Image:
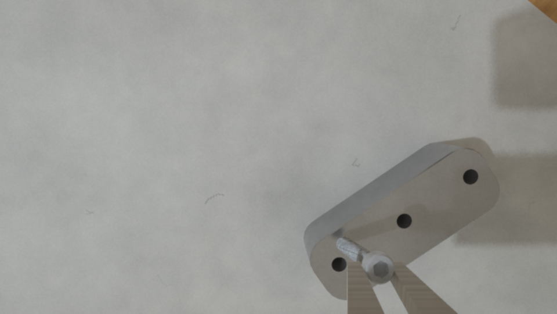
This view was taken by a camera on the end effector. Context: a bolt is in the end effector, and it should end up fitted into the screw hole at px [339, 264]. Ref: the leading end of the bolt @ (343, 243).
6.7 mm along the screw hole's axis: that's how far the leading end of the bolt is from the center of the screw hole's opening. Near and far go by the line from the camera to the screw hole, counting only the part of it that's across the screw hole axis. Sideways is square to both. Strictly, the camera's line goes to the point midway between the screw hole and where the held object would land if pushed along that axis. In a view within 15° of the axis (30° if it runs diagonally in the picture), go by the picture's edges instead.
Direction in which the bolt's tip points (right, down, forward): [-0.11, 0.04, 0.99]
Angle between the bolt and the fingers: 16°
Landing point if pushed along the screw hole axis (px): (339, 237)
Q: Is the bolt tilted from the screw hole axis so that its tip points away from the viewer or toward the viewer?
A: Away
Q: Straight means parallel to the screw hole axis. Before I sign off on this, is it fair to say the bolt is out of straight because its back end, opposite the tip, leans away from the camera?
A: No
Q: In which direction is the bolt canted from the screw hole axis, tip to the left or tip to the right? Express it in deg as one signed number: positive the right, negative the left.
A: -8
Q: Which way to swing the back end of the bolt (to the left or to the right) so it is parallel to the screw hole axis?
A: Left
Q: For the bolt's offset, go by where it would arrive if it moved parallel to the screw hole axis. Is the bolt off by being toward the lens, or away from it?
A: Toward the lens, 10 mm.
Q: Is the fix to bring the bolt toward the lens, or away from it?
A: Away from the lens, 10 mm.
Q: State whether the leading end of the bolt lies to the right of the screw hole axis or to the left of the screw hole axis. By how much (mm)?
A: Right, 6 mm
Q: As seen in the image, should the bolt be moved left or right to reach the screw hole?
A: Left
